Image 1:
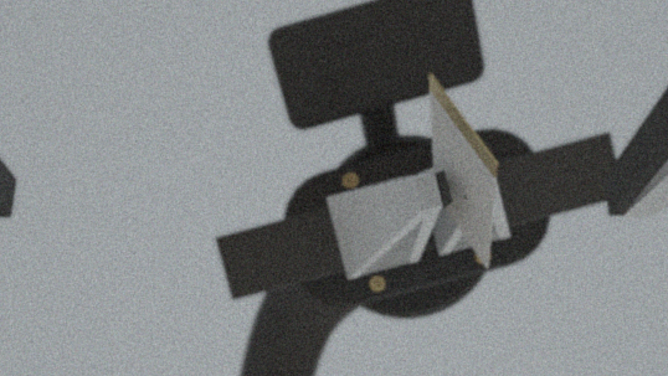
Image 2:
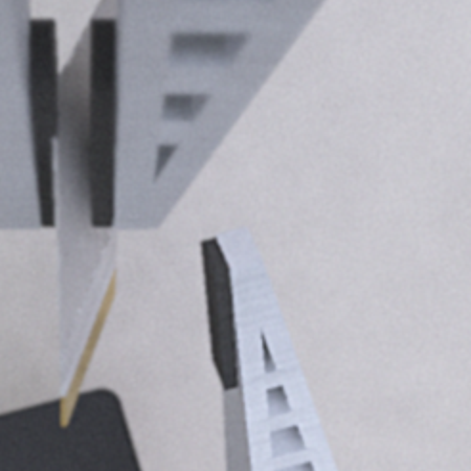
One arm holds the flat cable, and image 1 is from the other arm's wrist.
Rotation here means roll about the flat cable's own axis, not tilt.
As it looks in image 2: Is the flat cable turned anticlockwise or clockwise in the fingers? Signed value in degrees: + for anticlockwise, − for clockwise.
-14
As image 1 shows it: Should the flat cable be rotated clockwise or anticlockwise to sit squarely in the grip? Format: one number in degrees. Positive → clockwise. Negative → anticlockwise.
14
